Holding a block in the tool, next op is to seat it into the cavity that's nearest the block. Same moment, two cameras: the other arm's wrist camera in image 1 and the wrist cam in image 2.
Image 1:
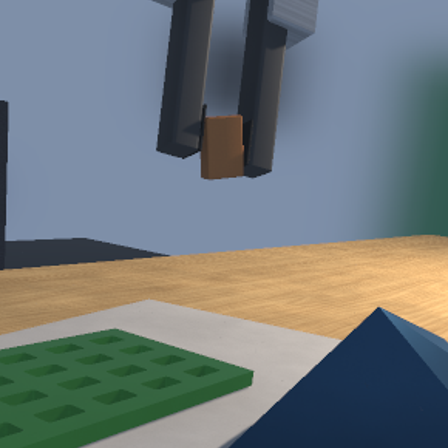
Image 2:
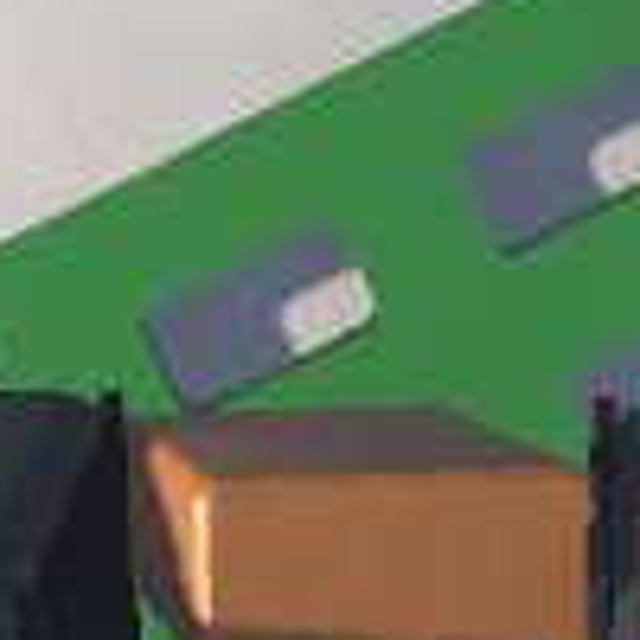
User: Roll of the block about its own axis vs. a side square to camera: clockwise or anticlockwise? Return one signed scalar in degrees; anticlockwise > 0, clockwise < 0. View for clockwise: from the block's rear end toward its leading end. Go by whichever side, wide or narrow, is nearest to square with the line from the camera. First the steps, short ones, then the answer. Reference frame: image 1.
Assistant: Across its leading end, its midline runs from (205, 179) to (238, 175)
Square to the camera, that would run from (203, 178) to (240, 176)
So it's rolled about 27° anticlockwise
=> 27
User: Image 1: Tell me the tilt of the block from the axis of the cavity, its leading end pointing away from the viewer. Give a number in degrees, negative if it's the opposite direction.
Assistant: 6
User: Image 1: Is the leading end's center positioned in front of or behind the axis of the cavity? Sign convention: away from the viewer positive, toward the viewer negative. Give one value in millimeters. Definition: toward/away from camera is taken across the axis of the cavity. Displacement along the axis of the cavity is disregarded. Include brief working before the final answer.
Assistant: Leading end at (222, 177), cavity at (201, 370)
Gap along the axis ≈ 88.1 mm
Pushed straight in, it lands at (201, 371)
Its miss has a component of 0.4 px toward the viewer
Scale that way ≈ 0.63 px/mm
Offset = 0.4 / 0.63 = 0.6 mm
=> -0.6
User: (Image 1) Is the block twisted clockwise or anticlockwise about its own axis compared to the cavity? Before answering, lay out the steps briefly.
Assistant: Across its leading end, its midline runs from (205, 179) to (238, 175)
Matched to the cavity, that would run from (211, 179) to (232, 175)
So it's rolled about 27° clockwise
=> clockwise
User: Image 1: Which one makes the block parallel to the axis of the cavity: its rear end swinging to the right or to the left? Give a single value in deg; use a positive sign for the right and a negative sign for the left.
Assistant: 8
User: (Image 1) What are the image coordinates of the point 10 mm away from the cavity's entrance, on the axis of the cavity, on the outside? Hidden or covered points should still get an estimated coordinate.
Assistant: (204, 350)
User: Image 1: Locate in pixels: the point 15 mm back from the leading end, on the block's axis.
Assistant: (221, 141)
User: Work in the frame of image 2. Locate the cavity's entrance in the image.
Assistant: (259, 320)
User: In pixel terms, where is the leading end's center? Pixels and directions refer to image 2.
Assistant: (286, 492)
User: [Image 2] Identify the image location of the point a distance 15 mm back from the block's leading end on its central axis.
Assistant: (351, 539)
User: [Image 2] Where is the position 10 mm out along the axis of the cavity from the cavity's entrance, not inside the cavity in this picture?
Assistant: (260, 333)
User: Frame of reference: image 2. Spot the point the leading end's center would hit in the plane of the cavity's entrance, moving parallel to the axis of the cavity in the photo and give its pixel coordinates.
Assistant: (264, 315)
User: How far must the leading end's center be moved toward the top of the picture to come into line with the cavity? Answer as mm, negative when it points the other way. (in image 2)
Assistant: -0.4
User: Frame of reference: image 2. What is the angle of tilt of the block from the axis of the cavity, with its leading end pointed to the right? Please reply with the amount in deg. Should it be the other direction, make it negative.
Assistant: -10
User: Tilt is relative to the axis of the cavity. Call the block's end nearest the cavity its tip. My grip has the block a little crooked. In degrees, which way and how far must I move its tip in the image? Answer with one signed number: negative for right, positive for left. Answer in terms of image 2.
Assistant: -10°
